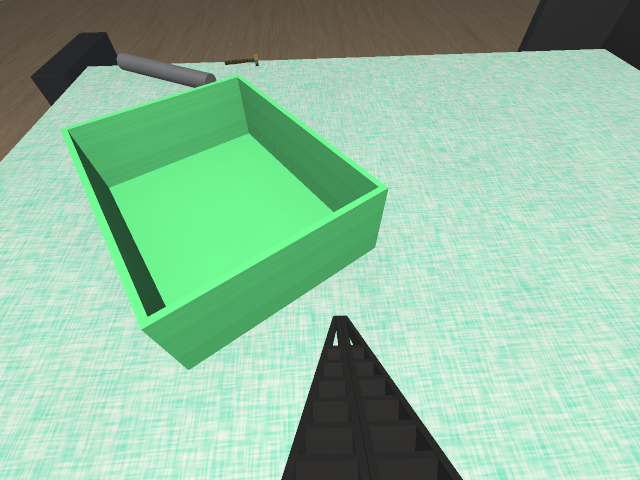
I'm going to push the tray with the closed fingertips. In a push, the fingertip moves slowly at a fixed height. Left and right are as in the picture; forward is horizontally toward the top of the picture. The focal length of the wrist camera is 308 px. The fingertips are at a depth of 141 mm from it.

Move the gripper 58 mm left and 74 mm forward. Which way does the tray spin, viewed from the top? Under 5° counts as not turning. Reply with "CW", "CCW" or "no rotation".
no rotation

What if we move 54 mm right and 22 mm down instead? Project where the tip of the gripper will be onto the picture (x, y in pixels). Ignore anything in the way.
[442, 338]

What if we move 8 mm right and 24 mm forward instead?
[354, 275]

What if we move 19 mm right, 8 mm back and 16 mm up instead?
[390, 324]
